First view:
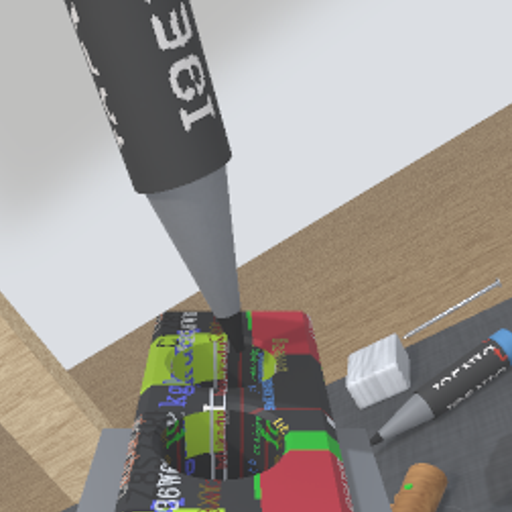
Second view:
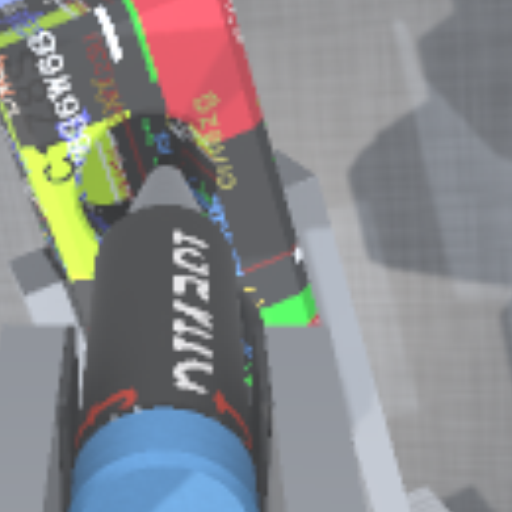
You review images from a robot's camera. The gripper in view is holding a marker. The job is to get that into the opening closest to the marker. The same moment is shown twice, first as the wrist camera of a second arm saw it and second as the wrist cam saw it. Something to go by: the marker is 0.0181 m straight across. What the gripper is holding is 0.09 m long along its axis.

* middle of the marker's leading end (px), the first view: (240, 350)
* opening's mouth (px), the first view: (223, 359)
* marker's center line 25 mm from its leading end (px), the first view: (202, 232)
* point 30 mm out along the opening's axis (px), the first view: (222, 204)
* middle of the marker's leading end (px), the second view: (165, 158)
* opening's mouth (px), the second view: (150, 187)
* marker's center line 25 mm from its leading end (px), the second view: (165, 231)
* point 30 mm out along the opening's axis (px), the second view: (208, 252)
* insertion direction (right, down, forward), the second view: [-0.23, -0.45, 0.86]
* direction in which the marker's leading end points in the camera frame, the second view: [0.04, -0.57, 0.82]
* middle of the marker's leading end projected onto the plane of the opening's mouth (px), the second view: (164, 158)
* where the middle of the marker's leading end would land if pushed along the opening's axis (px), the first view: (240, 352)
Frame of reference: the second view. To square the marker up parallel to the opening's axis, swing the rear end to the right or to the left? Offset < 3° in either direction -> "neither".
right
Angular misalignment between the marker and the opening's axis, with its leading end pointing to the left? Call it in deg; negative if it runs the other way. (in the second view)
-15
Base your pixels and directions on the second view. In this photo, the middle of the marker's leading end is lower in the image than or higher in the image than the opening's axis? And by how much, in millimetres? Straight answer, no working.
4.3 mm higher
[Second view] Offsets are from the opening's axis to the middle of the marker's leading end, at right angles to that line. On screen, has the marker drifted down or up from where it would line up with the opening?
Up
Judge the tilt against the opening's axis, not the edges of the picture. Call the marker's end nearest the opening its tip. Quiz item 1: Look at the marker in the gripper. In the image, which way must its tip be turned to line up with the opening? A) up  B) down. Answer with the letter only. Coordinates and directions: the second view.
B
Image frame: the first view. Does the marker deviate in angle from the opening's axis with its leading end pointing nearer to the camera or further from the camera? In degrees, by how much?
2° further
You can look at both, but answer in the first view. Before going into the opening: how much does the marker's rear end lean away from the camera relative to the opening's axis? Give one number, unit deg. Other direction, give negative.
-2
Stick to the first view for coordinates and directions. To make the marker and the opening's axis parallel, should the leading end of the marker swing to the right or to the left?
left
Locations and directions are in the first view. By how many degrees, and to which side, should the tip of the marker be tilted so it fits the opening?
17° to the left
